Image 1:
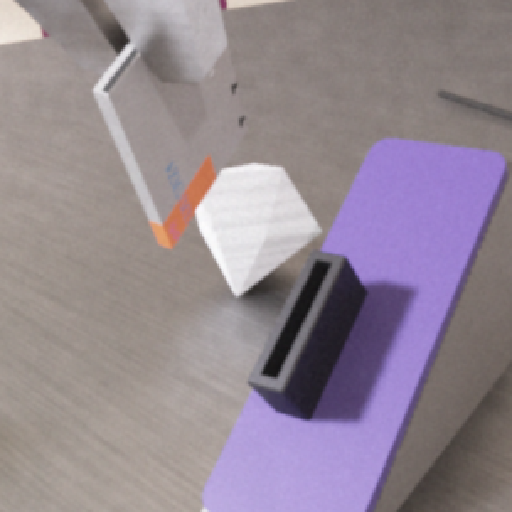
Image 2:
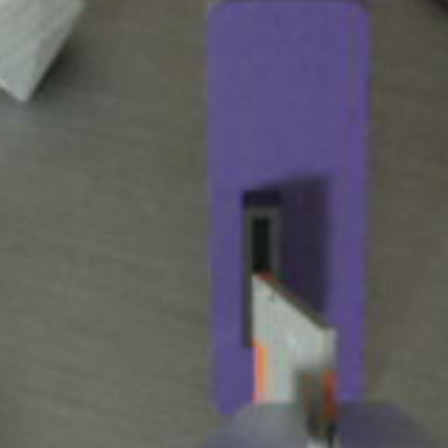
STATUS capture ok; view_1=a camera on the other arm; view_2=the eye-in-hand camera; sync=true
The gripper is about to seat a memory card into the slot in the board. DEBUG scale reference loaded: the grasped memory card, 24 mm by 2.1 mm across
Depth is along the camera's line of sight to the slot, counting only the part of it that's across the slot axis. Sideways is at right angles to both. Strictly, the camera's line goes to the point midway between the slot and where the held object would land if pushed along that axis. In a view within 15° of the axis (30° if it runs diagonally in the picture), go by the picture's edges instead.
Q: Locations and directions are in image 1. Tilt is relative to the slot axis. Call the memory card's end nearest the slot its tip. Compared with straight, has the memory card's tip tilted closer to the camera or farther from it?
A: Farther from the camera.
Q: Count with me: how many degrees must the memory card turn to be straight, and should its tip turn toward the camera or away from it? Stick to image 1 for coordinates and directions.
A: 11 degrees, toward the camera.
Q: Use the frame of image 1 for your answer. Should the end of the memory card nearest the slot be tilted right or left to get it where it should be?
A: right
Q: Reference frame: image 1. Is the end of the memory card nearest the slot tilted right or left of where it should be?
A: left
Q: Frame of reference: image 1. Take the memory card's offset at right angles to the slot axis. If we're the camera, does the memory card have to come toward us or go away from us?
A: toward us
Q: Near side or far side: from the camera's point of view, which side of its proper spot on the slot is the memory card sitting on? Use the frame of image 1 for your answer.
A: Far side
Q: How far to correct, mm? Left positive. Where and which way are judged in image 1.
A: 1.2 mm
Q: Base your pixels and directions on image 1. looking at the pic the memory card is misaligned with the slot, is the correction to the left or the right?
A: to the left
